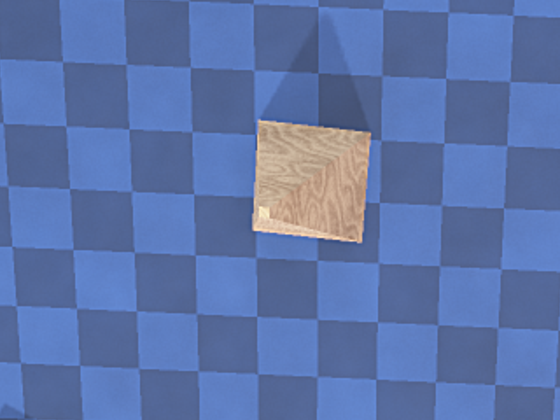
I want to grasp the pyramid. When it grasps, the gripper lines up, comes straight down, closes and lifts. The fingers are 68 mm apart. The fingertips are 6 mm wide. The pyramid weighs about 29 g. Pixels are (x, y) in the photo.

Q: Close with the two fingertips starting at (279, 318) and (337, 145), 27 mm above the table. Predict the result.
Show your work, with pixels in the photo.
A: Way in: clear.
The fingers overlap it by 33 mm from their tips.
Width at the pads: 28 mm
Once gripped, the pads press on it about 15° from head-on.
Weight: about 29 g
Center of mass: (300, 189), 9 mm horizontally from the middle of where it's gripped
The pads can hold that.
Answer: It's held firmly, and lifts cleanly.
